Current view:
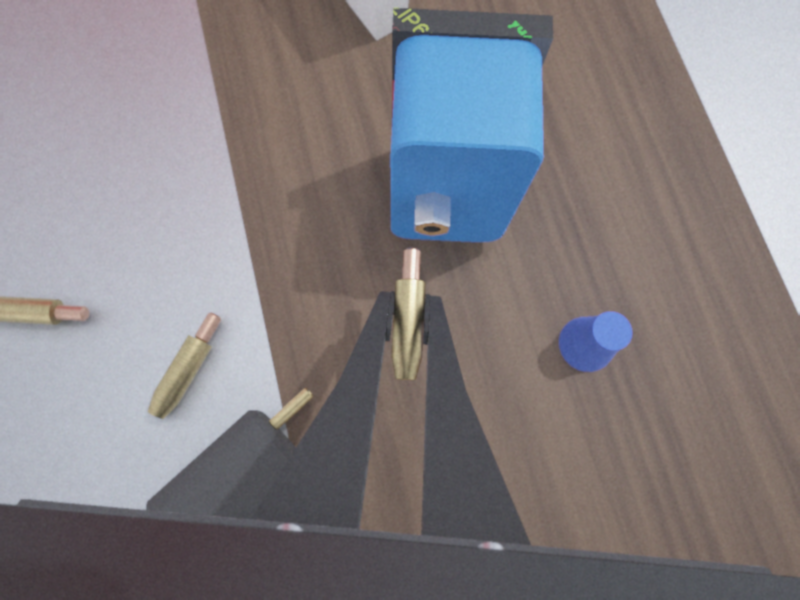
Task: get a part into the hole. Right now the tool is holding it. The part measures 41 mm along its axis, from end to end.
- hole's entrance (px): [431, 229]
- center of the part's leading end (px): [412, 249]
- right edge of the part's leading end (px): [418, 249]
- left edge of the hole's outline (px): [422, 228]
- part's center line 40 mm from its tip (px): [405, 375]
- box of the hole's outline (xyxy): [422, 225, 440, 232]
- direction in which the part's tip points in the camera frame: [0.05, -0.98, 0.20]
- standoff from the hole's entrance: 7 mm
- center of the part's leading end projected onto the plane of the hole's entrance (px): [413, 229]
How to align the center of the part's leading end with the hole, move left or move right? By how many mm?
right, 6 mm
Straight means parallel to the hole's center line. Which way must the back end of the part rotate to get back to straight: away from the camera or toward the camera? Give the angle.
Toward the camera, 3°
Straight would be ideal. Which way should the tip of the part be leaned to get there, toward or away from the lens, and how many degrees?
Away from the lens, 3°
